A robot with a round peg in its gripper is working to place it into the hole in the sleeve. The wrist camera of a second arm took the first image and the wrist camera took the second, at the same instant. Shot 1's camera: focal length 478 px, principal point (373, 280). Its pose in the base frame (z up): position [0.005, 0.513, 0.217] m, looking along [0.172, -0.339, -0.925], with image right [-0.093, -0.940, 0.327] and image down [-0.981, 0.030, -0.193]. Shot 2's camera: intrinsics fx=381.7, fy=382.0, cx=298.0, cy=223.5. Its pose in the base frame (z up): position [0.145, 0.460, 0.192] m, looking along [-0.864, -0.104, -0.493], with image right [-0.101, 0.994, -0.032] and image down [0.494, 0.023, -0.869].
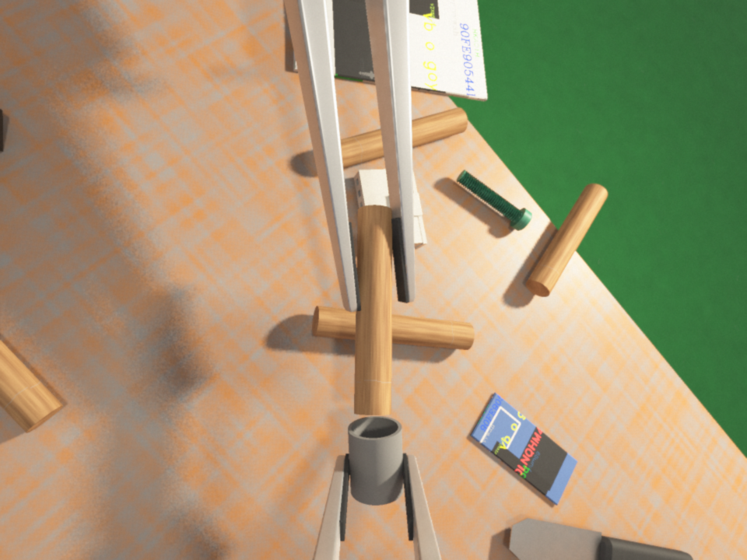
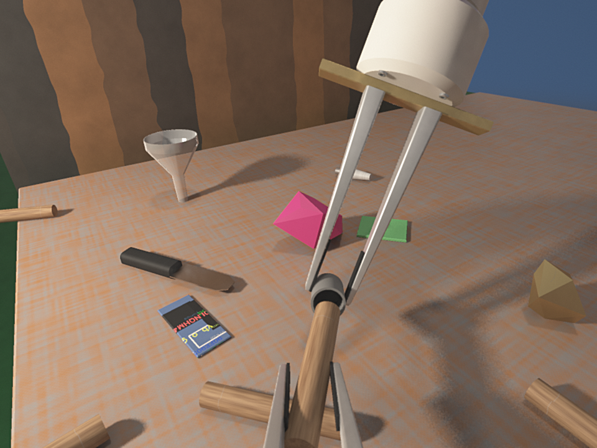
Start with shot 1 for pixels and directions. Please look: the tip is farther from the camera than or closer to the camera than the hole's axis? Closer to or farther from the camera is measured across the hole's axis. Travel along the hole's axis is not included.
Farther
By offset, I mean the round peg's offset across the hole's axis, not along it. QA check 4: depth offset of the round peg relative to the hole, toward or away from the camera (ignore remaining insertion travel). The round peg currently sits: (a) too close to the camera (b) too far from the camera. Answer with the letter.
b
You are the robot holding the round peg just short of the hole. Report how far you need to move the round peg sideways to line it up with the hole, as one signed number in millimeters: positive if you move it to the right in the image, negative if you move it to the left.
+0.6 mm
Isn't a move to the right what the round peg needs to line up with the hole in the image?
Yes
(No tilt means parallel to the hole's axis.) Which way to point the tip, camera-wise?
Away from the camera.
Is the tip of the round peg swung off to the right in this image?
No.
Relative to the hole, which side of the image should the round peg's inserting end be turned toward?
Right
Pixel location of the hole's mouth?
(374, 427)
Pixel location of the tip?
(372, 413)
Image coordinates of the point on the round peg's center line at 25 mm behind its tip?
(373, 344)
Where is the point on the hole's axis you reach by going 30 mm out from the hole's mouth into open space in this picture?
(371, 346)
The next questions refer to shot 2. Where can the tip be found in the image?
(327, 311)
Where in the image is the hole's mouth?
(328, 303)
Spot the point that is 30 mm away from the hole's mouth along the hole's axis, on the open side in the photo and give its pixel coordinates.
(329, 329)
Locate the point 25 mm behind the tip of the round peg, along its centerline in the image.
(320, 345)
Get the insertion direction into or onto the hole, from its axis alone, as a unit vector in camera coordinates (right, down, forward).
[0.06, -0.20, 0.98]
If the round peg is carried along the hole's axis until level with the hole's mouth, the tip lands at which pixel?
(327, 308)
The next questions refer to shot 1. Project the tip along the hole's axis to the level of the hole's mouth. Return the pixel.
(373, 424)
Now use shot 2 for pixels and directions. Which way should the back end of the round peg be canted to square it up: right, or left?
It should be canted right.
